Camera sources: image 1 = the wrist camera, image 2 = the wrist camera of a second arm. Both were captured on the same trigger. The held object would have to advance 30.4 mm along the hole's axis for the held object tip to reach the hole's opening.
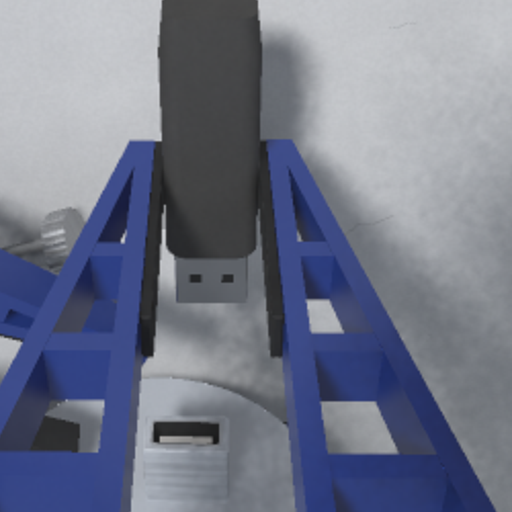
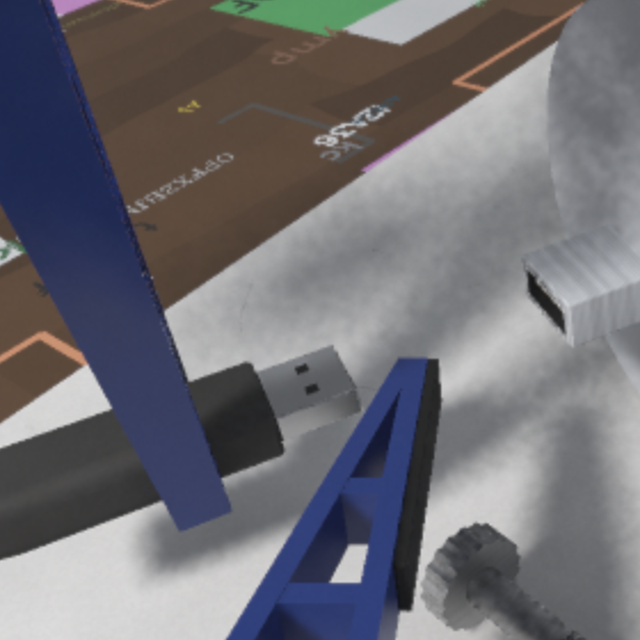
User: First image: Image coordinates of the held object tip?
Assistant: [211, 294]
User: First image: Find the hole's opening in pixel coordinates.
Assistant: [186, 432]
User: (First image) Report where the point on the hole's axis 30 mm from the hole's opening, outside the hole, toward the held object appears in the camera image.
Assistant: [182, 314]
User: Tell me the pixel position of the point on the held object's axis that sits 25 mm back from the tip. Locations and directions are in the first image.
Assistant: [210, 175]
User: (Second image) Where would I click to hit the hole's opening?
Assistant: [545, 300]
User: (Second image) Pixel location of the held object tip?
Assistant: [347, 377]
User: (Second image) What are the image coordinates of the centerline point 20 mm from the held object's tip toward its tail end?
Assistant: [213, 426]
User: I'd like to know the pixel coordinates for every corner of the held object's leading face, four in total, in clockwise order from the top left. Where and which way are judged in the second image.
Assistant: [332, 343], [357, 388], [363, 412], [339, 367]
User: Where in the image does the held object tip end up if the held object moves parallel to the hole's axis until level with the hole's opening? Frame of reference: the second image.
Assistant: [534, 308]
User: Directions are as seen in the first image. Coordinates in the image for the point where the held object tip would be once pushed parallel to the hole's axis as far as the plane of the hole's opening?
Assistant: [212, 413]
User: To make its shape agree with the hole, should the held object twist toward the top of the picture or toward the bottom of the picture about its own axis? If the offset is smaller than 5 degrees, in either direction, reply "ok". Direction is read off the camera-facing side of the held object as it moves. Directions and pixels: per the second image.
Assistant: ok
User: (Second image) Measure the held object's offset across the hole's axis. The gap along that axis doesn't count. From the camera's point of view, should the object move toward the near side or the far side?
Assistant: Toward the near side.
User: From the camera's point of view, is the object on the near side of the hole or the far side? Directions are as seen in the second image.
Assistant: The far side.
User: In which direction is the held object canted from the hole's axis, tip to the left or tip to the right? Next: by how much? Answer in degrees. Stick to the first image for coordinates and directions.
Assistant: 0 degrees
